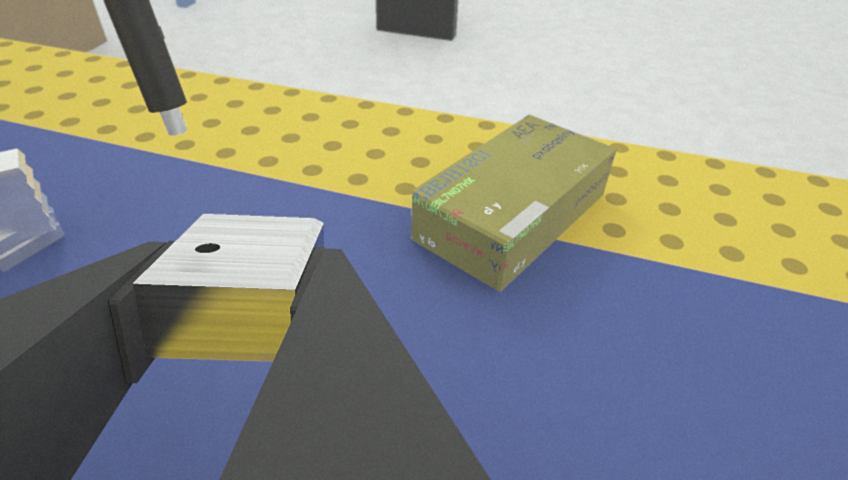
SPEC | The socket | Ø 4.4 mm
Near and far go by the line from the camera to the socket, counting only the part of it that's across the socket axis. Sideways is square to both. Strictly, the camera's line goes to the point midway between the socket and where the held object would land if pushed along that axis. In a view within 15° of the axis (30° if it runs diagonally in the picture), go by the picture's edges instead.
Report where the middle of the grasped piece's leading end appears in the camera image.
[178, 132]
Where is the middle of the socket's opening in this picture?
[207, 248]
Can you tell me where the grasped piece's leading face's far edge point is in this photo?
[178, 130]
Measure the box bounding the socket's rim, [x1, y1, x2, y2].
[194, 243, 220, 253]
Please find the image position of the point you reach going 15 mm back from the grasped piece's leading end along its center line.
[149, 57]
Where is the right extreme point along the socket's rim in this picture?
[220, 246]
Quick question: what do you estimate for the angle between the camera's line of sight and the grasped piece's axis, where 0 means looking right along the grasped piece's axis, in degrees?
77
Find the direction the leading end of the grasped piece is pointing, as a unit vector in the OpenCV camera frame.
[0.15, 0.86, 0.49]
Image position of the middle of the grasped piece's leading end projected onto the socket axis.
[197, 164]
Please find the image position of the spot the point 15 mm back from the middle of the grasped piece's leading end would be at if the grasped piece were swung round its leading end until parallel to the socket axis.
[168, 55]
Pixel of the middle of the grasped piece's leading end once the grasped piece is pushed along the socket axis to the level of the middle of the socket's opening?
[187, 203]
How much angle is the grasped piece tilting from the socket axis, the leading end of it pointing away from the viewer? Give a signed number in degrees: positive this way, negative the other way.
1
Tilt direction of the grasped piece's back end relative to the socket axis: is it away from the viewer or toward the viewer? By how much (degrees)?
1° toward
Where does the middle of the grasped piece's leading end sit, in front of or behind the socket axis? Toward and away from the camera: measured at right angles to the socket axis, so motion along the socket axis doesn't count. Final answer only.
Behind
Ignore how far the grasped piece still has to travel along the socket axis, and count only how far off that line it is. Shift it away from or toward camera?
Toward
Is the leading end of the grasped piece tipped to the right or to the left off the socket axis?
Right
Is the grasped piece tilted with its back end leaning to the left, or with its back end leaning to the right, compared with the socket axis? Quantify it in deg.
13° left
